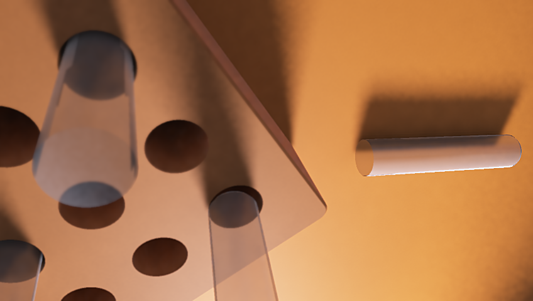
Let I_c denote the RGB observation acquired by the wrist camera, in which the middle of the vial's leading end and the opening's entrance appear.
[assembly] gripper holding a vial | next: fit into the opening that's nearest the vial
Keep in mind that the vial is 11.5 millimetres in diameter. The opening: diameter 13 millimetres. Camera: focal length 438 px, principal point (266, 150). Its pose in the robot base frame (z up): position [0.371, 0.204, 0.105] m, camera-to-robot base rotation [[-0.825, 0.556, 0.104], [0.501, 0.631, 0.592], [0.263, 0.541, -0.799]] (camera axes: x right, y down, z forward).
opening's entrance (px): (236, 207)
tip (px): (232, 208)
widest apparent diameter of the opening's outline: 56 px
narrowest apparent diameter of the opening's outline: 41 px
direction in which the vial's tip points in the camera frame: [-0.16, -0.55, 0.82]
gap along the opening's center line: 0.0007 m
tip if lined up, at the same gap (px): (236, 209)
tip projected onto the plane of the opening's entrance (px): (232, 206)
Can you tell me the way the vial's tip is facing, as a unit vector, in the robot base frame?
[-0.09, 0.06, -0.99]
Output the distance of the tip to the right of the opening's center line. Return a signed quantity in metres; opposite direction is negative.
-0.0008
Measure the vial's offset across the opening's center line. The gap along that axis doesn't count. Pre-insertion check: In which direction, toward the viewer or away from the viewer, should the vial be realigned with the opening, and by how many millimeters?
Away from the viewer, 0.6 mm
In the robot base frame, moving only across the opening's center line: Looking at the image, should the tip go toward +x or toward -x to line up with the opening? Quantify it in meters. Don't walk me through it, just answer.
-x, 0.0006 m
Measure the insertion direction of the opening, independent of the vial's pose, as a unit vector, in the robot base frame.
[0.00, 0.00, -1.00]
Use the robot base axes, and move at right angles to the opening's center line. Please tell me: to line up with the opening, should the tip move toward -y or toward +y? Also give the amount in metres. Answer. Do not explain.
+y, 0.0009 m
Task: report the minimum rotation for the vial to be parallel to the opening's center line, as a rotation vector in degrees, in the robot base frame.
[-3, -5, 0]
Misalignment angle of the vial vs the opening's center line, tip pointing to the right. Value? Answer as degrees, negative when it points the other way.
6
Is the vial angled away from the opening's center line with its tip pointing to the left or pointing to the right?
right
